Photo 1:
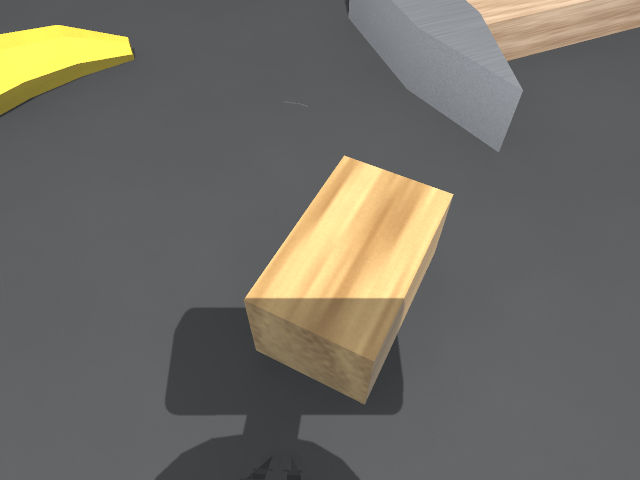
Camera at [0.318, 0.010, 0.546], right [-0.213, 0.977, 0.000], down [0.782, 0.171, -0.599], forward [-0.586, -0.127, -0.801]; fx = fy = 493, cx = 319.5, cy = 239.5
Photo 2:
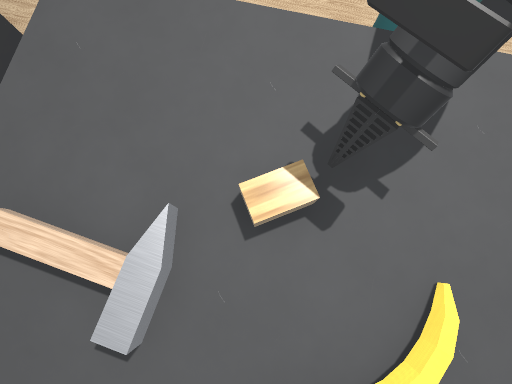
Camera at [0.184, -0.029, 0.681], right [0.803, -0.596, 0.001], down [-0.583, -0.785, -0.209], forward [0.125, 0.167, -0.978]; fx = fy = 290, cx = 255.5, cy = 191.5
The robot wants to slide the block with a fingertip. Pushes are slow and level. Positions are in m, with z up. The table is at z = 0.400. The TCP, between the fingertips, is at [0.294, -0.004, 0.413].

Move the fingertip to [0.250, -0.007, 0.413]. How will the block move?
It slides, and turns clockwise by about 10° (seen from above).
